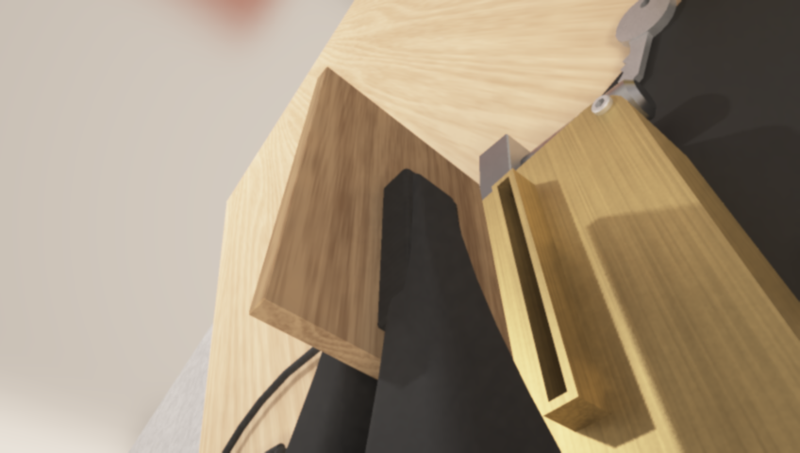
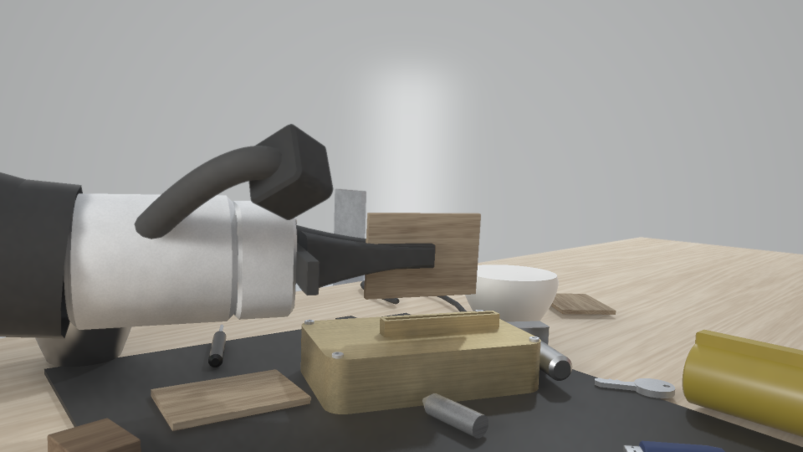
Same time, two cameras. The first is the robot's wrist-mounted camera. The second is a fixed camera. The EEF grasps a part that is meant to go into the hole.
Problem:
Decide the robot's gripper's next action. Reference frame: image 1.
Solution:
Tilt the part's tail end 2° down in the image, pivoting on its leading end. Shift the part 7.3 mm up in the image and 10.3 mm away from the camera. Then slide it straight in.
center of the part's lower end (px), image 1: (491, 285)
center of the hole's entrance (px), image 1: (524, 265)
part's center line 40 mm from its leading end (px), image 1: (334, 179)
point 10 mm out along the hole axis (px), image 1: (493, 245)
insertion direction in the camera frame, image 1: [0.78, 0.48, 0.39]
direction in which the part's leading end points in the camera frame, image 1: [0.76, 0.51, 0.41]
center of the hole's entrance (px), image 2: (441, 315)
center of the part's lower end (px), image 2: (421, 296)
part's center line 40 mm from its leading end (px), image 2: (425, 226)
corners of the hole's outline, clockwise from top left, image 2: (384, 318), (491, 311), (495, 313), (386, 320)
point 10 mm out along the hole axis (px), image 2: (442, 298)
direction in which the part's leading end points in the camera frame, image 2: [-0.05, 0.99, 0.14]
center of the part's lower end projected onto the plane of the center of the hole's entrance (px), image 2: (420, 316)
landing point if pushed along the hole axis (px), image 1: (531, 309)

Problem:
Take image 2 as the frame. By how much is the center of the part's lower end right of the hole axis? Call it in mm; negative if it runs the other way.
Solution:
-11.9

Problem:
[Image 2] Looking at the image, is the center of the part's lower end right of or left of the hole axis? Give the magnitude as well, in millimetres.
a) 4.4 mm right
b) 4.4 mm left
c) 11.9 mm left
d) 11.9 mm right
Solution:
c
